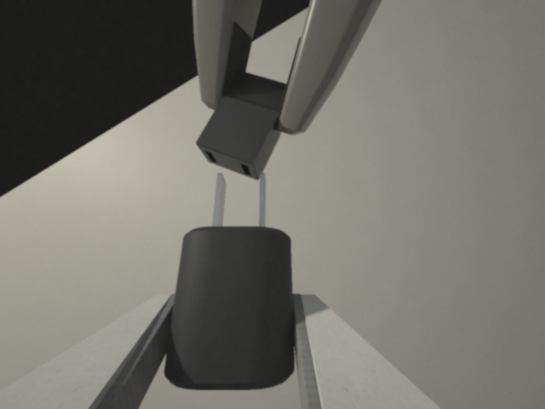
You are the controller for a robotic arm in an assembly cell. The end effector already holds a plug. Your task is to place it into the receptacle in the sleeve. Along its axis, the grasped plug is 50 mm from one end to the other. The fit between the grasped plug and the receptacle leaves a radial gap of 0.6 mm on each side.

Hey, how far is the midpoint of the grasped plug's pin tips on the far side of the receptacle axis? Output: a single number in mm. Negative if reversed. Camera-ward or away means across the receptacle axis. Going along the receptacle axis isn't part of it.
-3.4
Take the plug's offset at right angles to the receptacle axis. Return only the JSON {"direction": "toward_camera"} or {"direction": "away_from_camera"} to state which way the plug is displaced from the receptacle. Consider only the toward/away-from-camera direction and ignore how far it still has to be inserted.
{"direction": "toward_camera"}
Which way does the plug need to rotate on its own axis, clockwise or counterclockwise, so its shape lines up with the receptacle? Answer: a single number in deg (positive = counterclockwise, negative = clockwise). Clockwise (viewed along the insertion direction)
3
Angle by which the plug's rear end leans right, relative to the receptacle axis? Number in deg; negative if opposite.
20
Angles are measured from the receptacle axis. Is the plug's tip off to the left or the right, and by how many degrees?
The left, 20°
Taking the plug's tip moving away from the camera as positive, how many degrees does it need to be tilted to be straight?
-13°
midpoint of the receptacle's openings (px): [228, 163]
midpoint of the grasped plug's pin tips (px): [242, 177]
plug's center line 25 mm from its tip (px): [238, 259]
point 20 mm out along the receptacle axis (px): [198, 219]
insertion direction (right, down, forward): [0.40, -0.88, 0.25]
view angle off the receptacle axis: 71°
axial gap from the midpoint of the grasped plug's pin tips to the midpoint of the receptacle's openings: 3.0 mm
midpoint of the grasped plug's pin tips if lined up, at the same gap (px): [224, 171]
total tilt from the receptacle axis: 24°
